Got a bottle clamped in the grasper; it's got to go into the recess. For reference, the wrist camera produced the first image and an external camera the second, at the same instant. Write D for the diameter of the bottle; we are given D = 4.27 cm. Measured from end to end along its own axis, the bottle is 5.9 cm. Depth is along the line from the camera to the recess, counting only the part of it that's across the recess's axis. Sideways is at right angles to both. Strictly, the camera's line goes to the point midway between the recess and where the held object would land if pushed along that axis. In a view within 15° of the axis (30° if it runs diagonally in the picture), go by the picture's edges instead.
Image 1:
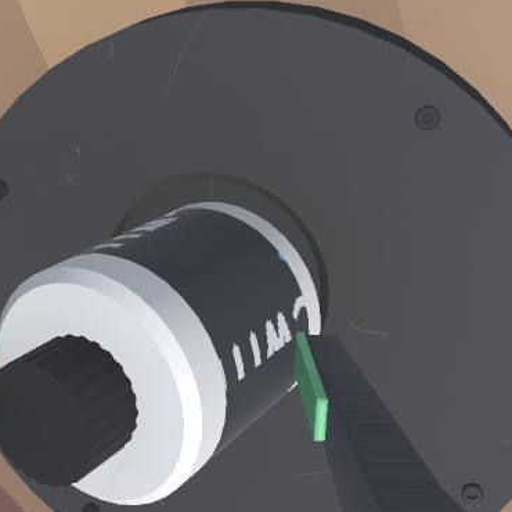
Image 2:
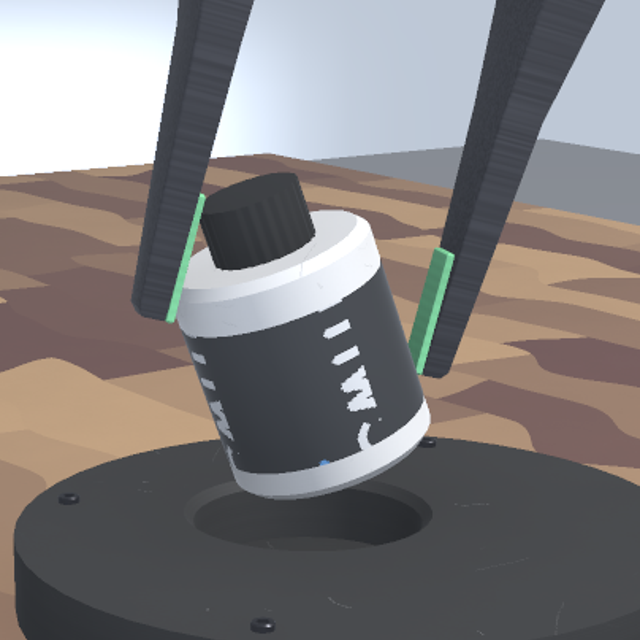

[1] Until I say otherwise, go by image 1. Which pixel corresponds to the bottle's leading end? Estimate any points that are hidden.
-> [227, 302]
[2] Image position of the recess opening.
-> [207, 290]
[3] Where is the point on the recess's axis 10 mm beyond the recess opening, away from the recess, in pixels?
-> [197, 308]
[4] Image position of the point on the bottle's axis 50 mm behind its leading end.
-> [72, 403]
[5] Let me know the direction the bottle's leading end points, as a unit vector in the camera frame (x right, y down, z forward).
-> [0.55, -0.35, 0.76]
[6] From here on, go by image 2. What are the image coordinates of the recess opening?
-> [308, 510]
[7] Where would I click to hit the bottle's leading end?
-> [335, 454]
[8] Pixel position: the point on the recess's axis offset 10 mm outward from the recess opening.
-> [308, 464]
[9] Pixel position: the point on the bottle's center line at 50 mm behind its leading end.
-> [259, 232]
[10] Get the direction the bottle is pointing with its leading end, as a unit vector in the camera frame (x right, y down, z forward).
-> [0.30, 0.88, 0.37]
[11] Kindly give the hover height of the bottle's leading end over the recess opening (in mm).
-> 11 mm
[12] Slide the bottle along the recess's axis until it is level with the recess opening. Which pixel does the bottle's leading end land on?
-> [334, 504]
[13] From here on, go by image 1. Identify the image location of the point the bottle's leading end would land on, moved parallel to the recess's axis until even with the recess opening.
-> [237, 283]
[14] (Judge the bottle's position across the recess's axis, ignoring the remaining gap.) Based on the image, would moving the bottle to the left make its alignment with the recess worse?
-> No
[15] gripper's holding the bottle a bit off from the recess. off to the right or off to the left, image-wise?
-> to the right
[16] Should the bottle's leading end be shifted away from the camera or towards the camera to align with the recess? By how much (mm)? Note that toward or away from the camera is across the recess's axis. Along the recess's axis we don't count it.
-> away, 5 mm
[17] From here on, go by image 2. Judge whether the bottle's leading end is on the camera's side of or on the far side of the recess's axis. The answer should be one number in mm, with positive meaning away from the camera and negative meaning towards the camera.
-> 4
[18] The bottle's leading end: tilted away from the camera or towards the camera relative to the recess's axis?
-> away
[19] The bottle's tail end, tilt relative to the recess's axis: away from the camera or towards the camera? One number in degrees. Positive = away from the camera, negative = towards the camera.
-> -6
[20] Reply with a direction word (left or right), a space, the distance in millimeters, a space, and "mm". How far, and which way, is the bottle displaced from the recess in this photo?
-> right 5 mm
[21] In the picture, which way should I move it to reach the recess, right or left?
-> left
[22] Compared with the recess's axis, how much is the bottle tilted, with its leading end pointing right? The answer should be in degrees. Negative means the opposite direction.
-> 18
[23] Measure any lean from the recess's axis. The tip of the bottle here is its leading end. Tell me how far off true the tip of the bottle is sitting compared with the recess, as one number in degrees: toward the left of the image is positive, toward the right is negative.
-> -18°
